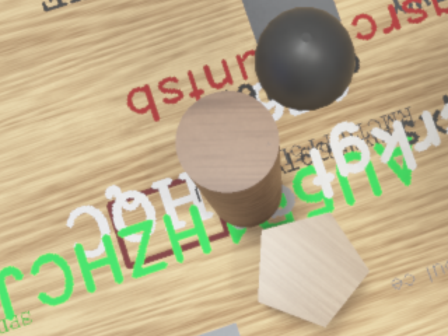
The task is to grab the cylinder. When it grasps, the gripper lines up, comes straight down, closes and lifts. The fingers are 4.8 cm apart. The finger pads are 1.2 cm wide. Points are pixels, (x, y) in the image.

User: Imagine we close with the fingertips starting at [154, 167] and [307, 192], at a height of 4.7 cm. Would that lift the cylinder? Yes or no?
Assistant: Yes
